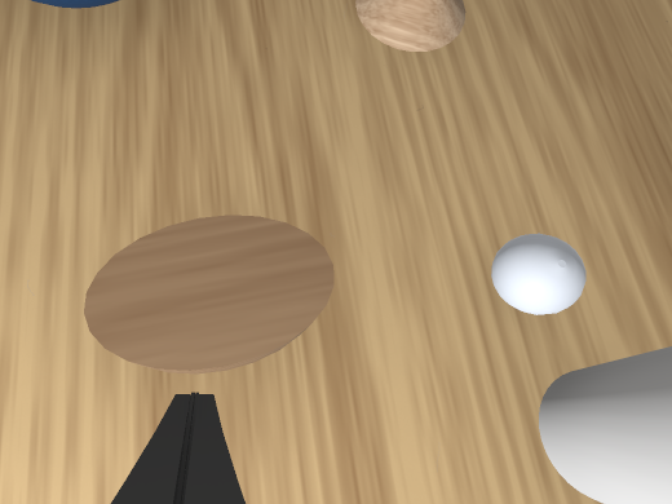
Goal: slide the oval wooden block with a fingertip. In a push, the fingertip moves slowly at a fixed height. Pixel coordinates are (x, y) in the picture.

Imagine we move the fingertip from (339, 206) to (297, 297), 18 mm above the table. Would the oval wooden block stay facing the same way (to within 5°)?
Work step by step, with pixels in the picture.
In the picture, it goes mostly down.
The center of mass is at (212, 296).
The push's line passes right of the center of mass.
Pushing down, right of the center of mass, turns it clockwise.
Answer: No.
